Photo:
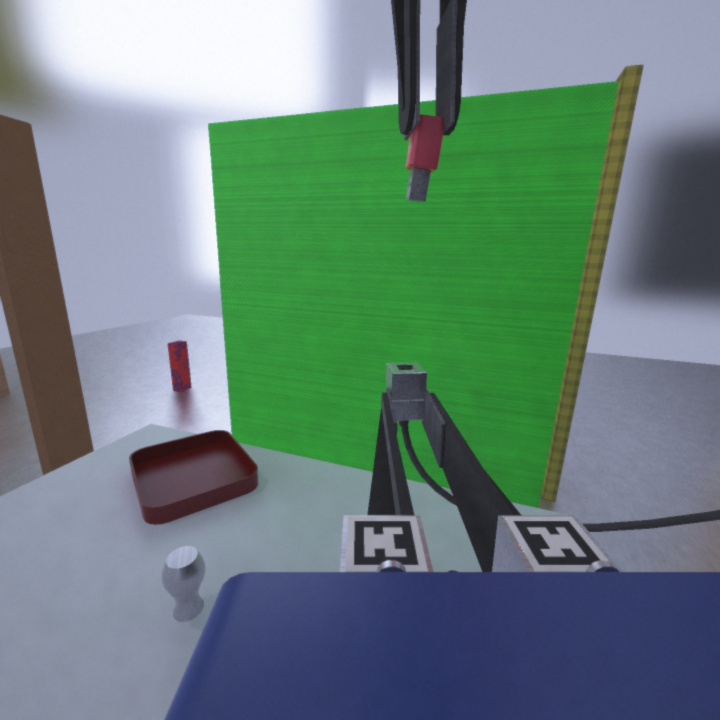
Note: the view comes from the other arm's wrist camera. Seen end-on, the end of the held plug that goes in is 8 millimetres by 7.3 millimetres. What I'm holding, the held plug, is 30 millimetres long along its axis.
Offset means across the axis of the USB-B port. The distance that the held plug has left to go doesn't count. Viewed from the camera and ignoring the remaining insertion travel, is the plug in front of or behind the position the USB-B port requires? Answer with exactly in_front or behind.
behind
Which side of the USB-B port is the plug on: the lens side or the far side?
the far side
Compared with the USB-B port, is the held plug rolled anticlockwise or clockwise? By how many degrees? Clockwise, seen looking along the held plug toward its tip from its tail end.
clockwise, 2.0°
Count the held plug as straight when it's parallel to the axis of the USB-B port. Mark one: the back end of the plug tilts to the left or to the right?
right
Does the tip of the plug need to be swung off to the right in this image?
Yes.
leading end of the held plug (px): [415, 200]
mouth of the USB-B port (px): [405, 367]
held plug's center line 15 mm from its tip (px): [422, 161]
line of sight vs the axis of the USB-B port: 72.9°
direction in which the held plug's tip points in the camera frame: [-0.12, 0.93, 0.35]
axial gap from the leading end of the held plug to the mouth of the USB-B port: 73 mm
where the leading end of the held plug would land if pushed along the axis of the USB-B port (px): [409, 365]
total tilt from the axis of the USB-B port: 8.1°
